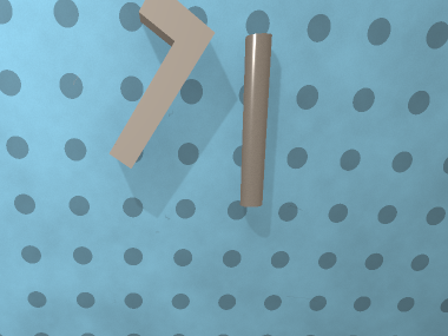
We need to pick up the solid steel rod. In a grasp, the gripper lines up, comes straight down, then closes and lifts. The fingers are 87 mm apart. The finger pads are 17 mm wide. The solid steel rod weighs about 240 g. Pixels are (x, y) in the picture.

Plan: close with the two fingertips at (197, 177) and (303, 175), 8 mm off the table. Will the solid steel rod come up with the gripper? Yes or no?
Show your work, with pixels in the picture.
Way in: clear.
The fingers overlap it by 10 mm from their tips.
Width at the pads: 18 mm
Once gripped, the pads press on it head-on.
Weight: about 240 g
Center of mass: (254, 127), 37 mm horizontally from the middle of where it's gripped
The pads can hold that.
Answer: Yes
